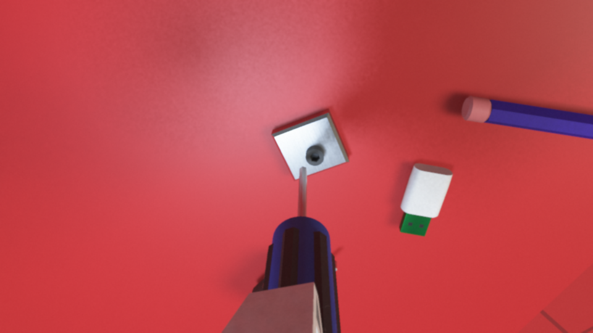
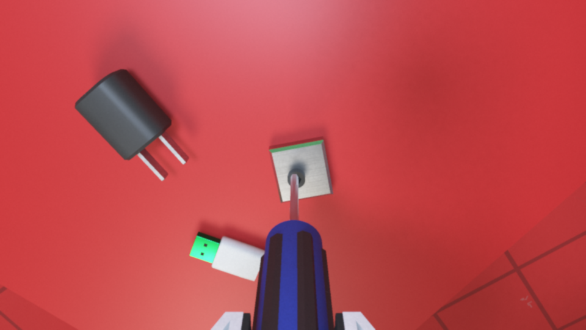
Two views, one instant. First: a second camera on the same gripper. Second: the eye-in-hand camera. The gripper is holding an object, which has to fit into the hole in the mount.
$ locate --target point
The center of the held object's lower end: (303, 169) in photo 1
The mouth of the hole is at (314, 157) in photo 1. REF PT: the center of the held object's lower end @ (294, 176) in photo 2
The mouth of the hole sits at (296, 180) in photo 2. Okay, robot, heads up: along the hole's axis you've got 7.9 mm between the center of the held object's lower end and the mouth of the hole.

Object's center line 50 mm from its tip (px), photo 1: (301, 240)
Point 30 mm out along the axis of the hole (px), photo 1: (311, 193)
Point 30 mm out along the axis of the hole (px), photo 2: (295, 210)
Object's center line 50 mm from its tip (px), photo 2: (293, 244)
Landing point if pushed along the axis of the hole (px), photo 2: (294, 170)
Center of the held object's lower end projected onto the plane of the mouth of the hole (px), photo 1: (304, 160)
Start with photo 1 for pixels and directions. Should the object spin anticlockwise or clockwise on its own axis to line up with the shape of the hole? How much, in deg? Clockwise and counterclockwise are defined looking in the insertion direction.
Unclear from this view: somewhere between 8.0 degrees clockwise and 25.0 degrees anticlockwise. A closer look or another angle would help.
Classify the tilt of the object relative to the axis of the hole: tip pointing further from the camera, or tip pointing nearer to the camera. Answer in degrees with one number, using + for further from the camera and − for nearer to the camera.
1.4
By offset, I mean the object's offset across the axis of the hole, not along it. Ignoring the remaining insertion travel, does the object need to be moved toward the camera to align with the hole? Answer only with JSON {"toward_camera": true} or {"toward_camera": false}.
{"toward_camera": true}
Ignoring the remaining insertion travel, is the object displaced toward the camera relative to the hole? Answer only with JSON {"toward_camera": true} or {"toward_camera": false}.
{"toward_camera": false}
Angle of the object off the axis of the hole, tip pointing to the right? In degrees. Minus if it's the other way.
-2.7
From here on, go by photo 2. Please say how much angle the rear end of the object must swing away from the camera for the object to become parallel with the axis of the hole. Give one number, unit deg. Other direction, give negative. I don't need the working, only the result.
-3.0
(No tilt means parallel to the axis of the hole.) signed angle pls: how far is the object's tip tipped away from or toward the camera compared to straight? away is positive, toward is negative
-3.0°
